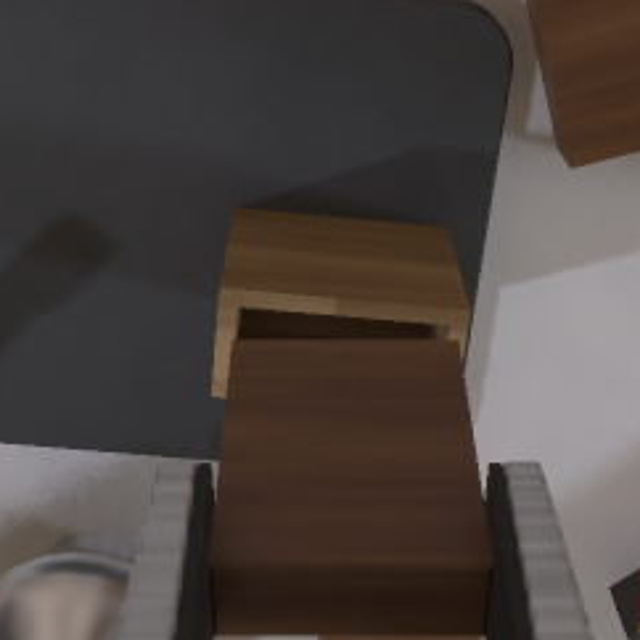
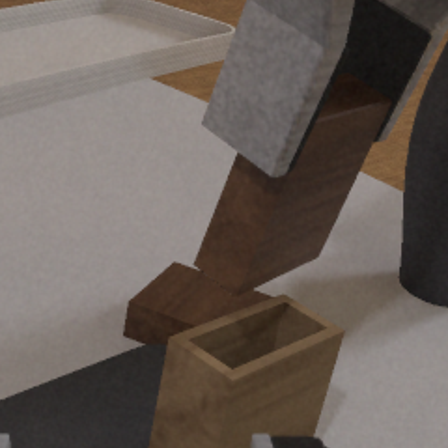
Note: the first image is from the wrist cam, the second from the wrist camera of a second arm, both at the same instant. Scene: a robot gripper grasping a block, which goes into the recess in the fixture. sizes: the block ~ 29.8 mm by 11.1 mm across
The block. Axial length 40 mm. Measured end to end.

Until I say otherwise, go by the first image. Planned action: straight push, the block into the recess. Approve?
No. Swing the block's tail end 11° towards the camera, pivoting on its leading end. Turn it 6° clockwise, as seen from its tail end. Shift the block 1 mm left and 5 mm away from the camera. Then slide it straight in.
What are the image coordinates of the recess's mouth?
(339, 354)
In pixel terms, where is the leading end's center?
(344, 371)
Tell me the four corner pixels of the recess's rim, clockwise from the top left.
(236, 306), (449, 325), (438, 399), (230, 382)
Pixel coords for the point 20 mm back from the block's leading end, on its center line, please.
(347, 475)
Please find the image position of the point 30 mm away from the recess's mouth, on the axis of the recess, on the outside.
(342, 462)
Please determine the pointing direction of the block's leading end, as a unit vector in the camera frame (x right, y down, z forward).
[0.00, -0.54, 0.84]
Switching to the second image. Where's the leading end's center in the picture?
(258, 262)
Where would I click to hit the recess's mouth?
(260, 333)
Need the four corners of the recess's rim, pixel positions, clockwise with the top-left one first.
(187, 339), (285, 302), (327, 328), (232, 369)
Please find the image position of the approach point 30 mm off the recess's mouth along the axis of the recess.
(291, 202)
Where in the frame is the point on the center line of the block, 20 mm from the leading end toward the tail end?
(293, 181)
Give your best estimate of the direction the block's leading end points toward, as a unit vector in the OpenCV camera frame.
[-0.27, 0.68, 0.68]
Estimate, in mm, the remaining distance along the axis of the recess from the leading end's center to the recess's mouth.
15 mm
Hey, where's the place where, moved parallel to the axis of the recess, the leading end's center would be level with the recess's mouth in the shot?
(244, 323)
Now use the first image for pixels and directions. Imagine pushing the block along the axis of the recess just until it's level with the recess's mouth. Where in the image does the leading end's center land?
(342, 325)
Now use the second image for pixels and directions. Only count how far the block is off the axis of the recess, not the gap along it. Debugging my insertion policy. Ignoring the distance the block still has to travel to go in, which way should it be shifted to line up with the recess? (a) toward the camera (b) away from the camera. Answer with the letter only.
a
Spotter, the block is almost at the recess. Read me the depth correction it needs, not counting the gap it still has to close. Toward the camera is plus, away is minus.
+3 mm
